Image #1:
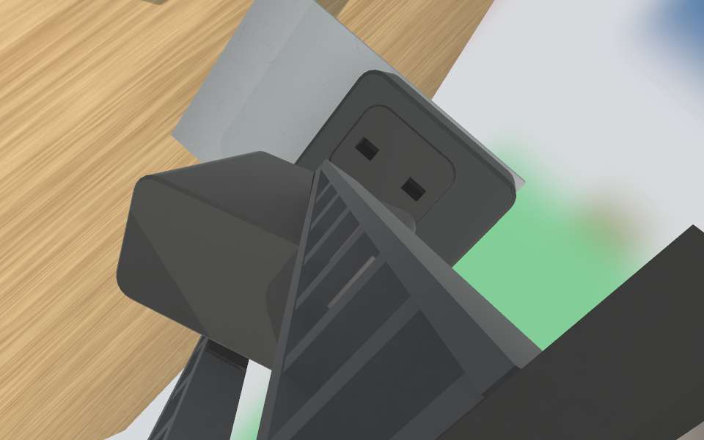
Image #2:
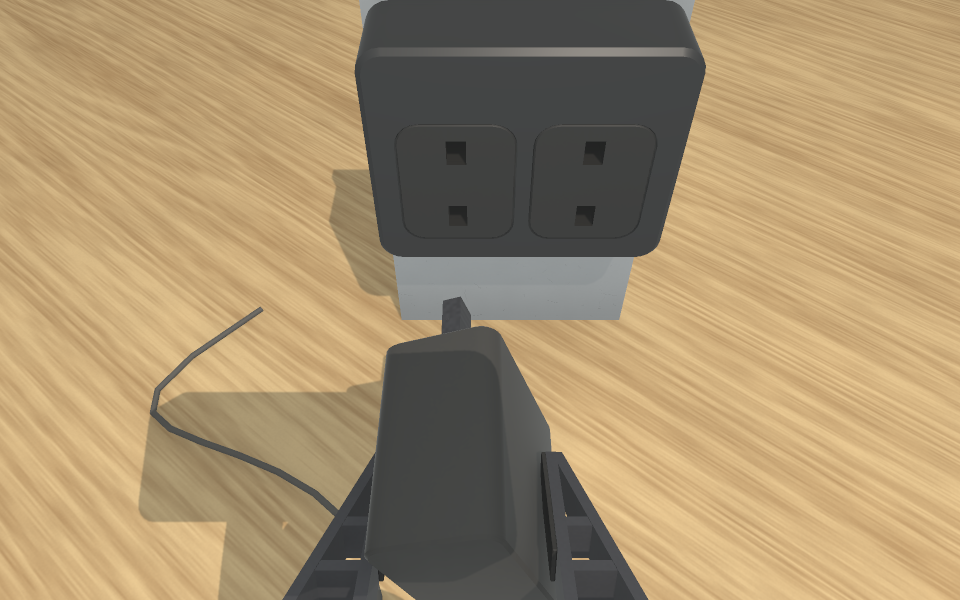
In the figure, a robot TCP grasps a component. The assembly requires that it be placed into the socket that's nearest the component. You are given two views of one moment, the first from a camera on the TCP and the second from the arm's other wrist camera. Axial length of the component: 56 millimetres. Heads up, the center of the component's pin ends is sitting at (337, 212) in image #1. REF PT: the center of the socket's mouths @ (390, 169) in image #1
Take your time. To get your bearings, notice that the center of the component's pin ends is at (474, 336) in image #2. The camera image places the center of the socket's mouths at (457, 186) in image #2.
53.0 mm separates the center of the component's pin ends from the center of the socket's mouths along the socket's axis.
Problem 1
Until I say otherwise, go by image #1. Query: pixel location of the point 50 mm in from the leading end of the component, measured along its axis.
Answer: (248, 273)

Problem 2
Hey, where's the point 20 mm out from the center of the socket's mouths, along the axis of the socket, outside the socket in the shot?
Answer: (377, 177)

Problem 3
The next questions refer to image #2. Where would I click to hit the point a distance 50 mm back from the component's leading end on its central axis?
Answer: (473, 558)

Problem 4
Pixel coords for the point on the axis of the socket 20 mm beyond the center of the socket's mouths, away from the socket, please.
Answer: (455, 236)

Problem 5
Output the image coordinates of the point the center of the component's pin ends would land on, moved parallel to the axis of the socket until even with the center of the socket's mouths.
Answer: (475, 184)

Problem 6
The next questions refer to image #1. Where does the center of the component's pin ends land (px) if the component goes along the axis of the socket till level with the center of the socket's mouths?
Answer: (382, 181)

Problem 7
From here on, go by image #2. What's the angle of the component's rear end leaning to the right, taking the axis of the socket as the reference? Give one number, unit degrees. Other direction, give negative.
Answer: 0

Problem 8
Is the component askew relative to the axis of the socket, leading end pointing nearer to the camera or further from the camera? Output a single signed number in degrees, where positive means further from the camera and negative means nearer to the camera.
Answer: 0

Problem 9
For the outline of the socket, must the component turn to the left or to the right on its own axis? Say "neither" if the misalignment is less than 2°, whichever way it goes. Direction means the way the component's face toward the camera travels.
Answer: Right

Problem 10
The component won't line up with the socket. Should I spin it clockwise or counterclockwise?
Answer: Spin it 19° clockwise.

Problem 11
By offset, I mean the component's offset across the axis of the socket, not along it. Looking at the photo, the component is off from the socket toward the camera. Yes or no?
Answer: Yes

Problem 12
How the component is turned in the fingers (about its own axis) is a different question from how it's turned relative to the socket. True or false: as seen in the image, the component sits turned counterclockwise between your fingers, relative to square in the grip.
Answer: True

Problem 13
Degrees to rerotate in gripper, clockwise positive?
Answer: +19°
